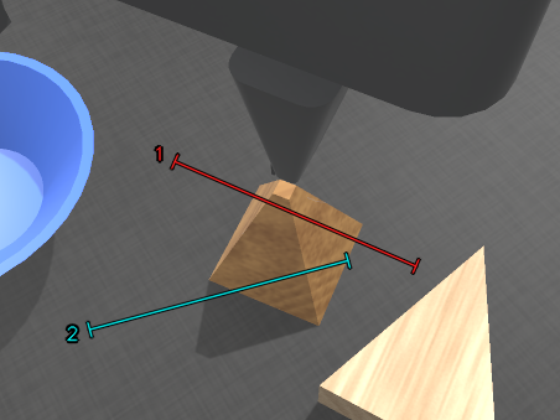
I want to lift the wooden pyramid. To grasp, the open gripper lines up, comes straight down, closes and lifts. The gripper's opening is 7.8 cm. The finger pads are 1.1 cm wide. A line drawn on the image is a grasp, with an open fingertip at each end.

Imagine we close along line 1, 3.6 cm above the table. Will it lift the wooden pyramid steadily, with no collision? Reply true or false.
true
